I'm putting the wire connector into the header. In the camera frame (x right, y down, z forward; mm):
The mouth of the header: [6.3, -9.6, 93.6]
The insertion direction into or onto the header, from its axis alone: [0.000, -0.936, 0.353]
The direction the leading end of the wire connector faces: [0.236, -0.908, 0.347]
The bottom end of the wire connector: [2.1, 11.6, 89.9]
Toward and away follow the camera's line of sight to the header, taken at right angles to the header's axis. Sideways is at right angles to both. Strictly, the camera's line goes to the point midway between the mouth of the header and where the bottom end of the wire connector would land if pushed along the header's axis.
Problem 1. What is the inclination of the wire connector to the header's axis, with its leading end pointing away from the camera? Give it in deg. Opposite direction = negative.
+1
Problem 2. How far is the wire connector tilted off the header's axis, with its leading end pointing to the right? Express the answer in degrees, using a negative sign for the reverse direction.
+14
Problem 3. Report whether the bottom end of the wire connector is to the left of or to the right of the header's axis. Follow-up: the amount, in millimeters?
4 mm left
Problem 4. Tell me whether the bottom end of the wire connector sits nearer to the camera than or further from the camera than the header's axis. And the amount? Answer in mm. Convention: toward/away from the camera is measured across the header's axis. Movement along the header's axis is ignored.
4 mm further
